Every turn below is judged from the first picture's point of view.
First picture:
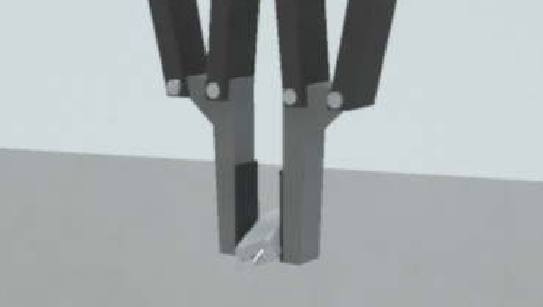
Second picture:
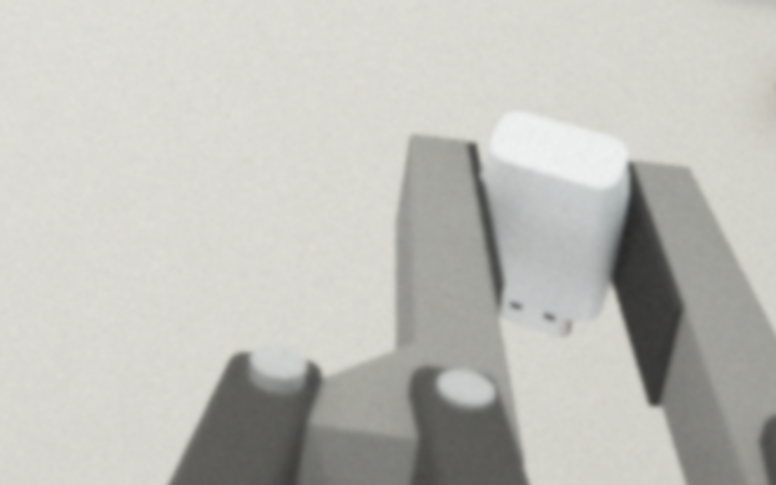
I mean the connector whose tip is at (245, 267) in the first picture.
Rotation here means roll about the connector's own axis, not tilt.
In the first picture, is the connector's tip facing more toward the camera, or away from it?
Toward
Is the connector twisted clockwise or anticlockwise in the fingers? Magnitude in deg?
Anticlockwise, 19 degrees
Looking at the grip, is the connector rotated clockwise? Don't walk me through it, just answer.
No
